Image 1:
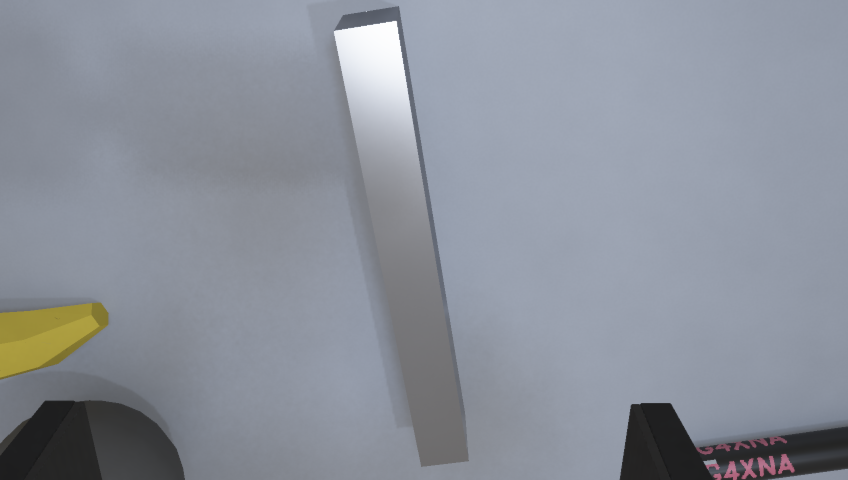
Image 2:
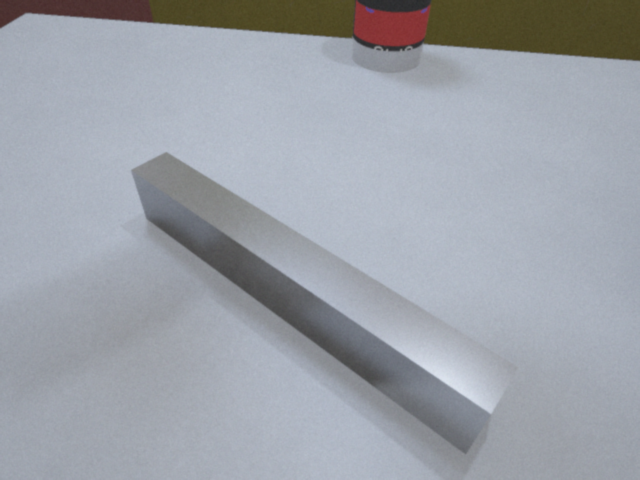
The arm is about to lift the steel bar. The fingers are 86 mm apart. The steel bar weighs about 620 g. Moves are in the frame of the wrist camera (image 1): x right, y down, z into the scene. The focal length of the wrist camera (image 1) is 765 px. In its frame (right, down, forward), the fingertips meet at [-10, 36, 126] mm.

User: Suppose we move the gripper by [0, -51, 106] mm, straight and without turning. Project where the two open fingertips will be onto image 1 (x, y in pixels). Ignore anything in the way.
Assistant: [247, 190] and [531, 191]

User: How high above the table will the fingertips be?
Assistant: 33 mm

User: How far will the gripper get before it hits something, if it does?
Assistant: All the way

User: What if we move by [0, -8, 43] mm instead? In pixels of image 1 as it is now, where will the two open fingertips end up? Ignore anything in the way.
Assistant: [181, 364] and [571, 365]

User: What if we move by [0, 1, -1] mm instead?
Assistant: [96, 462] and [622, 464]

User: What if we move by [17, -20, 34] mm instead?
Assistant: [251, 315] and [663, 317]

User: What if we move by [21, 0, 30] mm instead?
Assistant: [265, 415] and [688, 417]

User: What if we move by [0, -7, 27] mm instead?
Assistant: [156, 385] and [586, 387]
